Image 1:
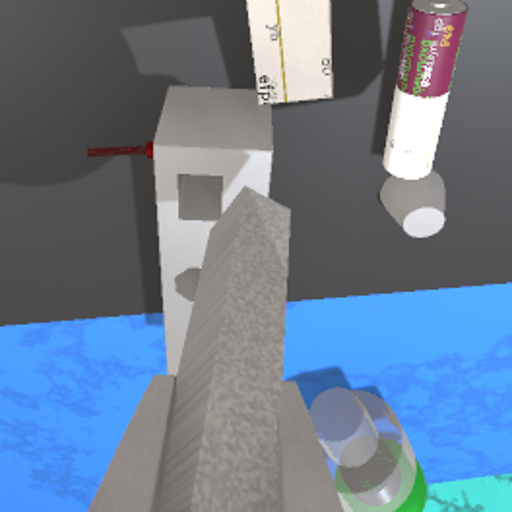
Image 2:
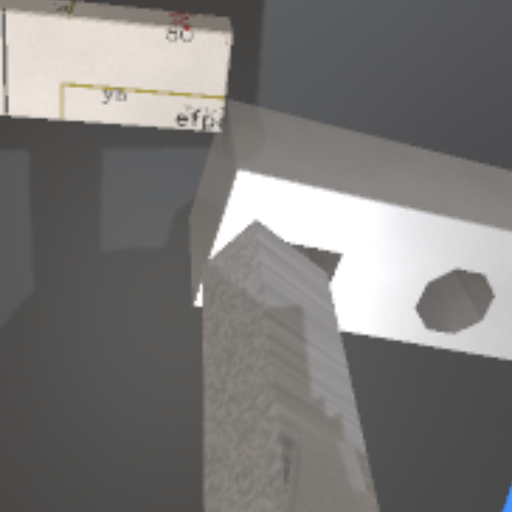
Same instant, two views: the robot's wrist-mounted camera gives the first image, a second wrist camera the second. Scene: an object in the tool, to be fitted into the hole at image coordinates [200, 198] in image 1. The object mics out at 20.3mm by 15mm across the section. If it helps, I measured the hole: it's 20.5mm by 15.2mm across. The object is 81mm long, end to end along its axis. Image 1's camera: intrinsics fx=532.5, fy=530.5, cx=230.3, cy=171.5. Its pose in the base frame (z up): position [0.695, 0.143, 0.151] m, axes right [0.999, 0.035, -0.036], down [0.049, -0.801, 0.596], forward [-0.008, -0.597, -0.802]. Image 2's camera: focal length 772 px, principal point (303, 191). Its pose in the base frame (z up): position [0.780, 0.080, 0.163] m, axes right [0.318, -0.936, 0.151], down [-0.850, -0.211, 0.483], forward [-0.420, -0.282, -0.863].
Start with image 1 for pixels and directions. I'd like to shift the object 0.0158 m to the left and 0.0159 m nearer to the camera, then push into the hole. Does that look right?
No. That move goes the wrong way. Tilt the object's tail end 5° to the right, pivoting on its tip. Turn it 27° anticlockwise, as seen from its tail end. Move the object 0.0158 m to the left and 0.0159 m further from the camera. Then slide it straight in.
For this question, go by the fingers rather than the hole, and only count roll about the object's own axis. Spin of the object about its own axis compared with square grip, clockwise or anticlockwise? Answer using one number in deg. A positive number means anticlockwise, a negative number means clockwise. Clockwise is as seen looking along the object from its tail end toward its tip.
-27
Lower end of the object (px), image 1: (249, 220)
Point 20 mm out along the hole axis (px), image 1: (195, 238)
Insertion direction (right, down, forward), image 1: [0.04, -0.60, 0.80]
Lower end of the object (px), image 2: (265, 269)
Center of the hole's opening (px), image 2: (293, 271)
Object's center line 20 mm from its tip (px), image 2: (274, 340)
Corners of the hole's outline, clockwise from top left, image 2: (262, 237), (343, 253), (322, 302), (244, 288)
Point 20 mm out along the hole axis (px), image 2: (306, 322)
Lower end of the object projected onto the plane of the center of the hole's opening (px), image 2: (252, 201)
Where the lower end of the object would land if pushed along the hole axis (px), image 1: (249, 164)
